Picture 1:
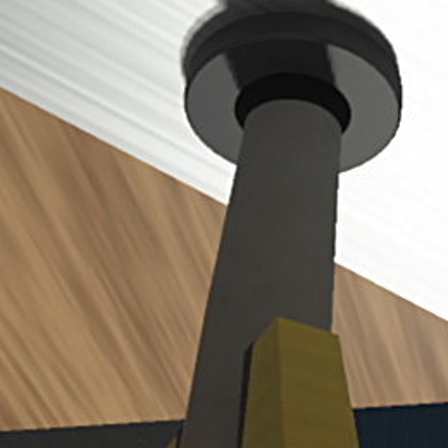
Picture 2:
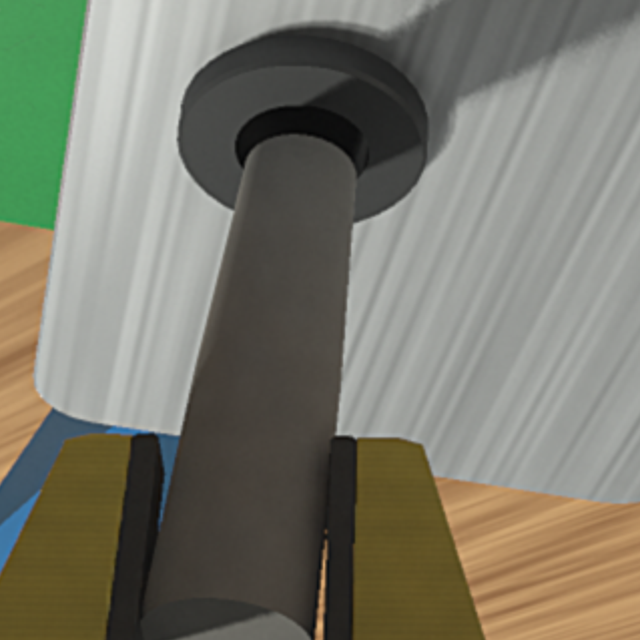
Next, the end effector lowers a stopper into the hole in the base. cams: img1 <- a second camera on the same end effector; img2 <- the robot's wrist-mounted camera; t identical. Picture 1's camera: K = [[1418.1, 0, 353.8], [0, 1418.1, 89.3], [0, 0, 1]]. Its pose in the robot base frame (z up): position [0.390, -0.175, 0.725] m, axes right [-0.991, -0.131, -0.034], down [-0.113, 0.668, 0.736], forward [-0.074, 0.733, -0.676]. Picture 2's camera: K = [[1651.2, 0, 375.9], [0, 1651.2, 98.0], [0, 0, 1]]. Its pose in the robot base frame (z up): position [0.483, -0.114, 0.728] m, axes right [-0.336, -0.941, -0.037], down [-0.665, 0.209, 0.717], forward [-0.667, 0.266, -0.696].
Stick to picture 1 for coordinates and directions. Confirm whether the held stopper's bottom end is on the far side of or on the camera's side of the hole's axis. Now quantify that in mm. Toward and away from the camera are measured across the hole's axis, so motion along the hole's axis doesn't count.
0.0 mm
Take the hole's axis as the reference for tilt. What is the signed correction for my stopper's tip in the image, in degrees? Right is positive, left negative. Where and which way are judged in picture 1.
-2°
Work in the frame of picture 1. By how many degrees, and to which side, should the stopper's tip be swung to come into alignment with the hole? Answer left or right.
2 degrees, left
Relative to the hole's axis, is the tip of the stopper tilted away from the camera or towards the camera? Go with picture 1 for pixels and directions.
Towards
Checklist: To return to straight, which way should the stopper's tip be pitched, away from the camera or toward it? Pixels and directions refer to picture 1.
The tip should be pitched 2° away from the camera.
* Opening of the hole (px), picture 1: (292, 112)
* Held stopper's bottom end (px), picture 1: (293, 131)
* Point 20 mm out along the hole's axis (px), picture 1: (278, 277)
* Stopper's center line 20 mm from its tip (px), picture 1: (270, 303)
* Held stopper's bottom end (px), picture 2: (300, 173)
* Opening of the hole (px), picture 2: (301, 151)
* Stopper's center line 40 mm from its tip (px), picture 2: (233, 594)
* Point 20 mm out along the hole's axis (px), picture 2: (284, 338)
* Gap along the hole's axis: 2.4 mm
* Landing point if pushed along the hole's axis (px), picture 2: (302, 153)
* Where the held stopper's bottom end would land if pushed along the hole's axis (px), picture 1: (294, 113)
